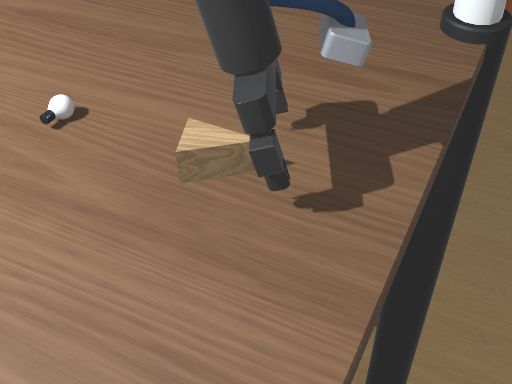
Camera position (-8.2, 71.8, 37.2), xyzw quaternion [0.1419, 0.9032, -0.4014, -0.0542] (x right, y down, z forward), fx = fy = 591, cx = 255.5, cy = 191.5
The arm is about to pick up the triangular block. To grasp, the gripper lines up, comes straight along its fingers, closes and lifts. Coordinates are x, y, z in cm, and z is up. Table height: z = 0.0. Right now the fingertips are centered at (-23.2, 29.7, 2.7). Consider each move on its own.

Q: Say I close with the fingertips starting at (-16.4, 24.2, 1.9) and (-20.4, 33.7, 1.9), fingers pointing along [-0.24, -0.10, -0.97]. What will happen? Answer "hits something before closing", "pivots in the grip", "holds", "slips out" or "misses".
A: hits something before closing

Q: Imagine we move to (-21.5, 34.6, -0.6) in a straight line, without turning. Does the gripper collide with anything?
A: Yes

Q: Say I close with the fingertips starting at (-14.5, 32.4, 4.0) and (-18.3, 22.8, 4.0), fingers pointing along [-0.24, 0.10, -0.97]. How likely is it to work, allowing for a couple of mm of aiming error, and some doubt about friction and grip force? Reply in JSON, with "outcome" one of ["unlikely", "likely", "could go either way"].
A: {"outcome": "could go either way"}
